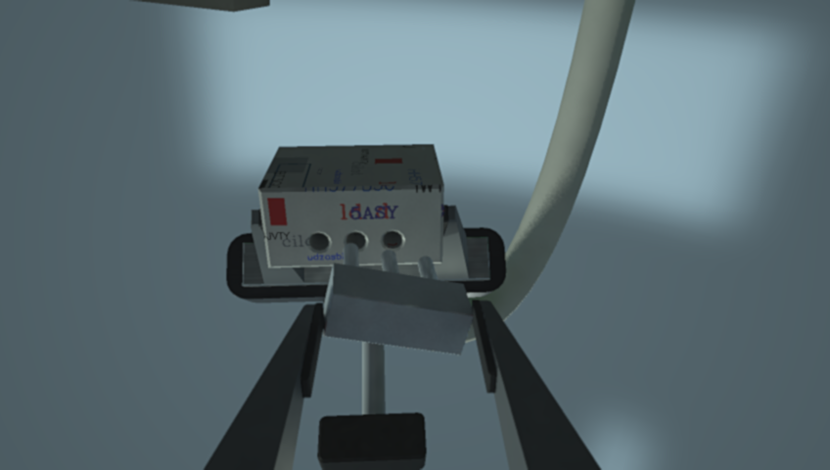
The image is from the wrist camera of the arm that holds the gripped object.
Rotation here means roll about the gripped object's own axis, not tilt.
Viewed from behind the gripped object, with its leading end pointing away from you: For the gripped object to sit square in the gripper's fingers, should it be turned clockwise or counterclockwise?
counterclockwise
